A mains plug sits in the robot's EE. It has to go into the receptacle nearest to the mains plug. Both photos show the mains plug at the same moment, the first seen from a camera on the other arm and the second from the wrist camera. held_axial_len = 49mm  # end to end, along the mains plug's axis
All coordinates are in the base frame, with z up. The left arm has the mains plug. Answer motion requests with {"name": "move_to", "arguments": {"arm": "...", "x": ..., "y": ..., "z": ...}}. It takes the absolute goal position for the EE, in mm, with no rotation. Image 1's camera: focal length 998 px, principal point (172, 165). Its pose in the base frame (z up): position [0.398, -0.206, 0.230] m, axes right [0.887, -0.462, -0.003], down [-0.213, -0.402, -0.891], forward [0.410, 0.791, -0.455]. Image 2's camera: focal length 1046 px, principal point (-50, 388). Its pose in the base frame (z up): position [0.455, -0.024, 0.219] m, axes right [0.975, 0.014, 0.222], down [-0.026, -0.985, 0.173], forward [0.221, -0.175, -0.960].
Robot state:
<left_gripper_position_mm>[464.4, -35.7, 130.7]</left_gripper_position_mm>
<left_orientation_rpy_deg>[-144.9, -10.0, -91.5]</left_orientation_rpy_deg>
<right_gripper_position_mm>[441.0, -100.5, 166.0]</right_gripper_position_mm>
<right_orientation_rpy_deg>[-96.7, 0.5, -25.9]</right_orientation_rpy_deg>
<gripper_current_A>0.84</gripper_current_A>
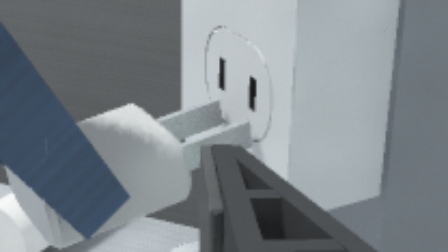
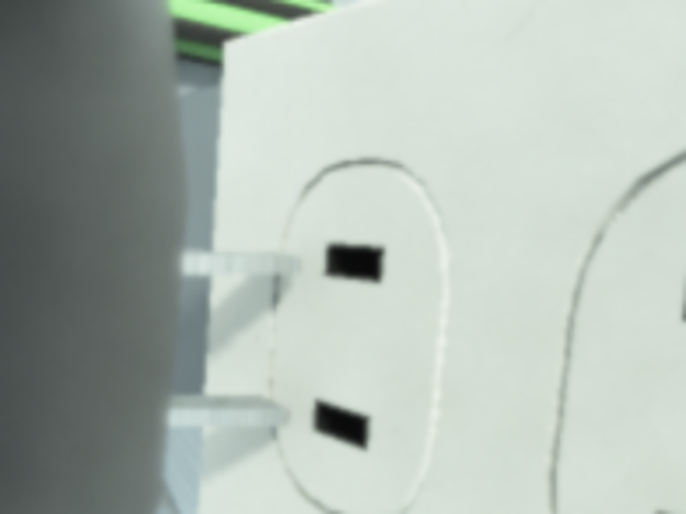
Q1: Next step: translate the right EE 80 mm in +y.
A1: {"name": "move_to", "arguments": {"arm": "right", "x": 441.0, "y": -20.5, "z": 166.0}}
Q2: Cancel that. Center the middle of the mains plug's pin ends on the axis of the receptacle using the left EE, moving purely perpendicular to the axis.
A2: {"name": "move_to", "arguments": {"arm": "left", "x": 464.4, "y": -35.2, "z": 139.3}}
